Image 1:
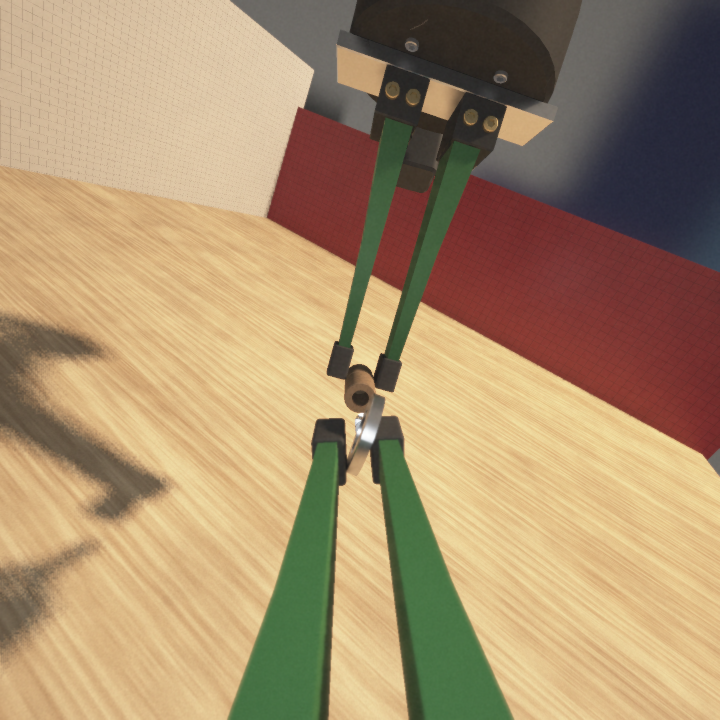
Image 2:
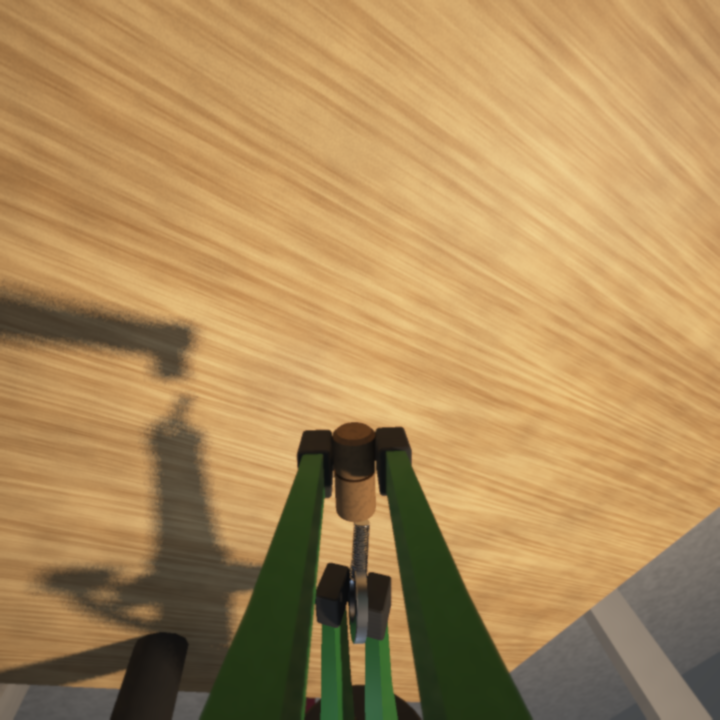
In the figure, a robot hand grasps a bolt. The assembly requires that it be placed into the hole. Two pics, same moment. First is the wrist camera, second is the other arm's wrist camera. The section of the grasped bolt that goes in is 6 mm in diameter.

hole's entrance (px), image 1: (360, 398)
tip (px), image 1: (362, 421)
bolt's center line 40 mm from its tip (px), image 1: (366, 440)
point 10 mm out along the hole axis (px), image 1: (361, 407)
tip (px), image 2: (362, 521)
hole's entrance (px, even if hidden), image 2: (355, 508)
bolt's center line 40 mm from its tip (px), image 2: (355, 632)
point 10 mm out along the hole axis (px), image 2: (356, 532)
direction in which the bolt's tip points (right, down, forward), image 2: [0.06, -1.00, -0.05]
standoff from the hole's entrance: 10.0 mm
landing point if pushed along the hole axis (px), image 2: (361, 498)
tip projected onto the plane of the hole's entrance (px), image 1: (361, 410)
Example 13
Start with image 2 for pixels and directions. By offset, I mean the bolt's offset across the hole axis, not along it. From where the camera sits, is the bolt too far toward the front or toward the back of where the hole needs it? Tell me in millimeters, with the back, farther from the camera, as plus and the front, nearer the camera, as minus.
+4.9 mm
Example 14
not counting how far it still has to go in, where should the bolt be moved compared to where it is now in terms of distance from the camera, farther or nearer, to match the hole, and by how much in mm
nearer, 4.9 mm
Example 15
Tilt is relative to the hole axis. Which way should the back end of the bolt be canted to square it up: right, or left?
It should be canted right.
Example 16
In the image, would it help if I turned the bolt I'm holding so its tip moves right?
No
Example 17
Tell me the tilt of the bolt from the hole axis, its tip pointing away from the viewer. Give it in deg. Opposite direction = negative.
16
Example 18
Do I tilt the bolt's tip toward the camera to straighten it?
Yes.
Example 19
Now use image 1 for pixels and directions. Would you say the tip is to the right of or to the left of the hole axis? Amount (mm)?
right, 0.3 mm
